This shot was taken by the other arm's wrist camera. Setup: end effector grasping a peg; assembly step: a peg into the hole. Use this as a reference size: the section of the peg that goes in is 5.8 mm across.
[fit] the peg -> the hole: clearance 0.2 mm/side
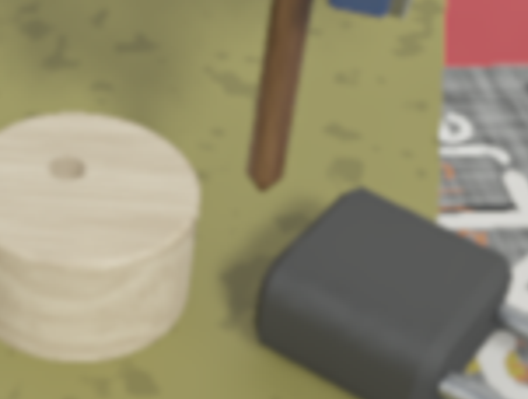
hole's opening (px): [67, 168]
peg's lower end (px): [261, 190]
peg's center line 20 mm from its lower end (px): [279, 80]
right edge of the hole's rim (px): [86, 170]
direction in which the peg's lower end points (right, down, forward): [-0.07, 0.78, 0.62]
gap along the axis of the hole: 9 mm
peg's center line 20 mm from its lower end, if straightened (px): [279, 80]
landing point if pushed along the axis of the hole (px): [254, 235]
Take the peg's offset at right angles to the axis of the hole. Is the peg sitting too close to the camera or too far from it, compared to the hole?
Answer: Too close
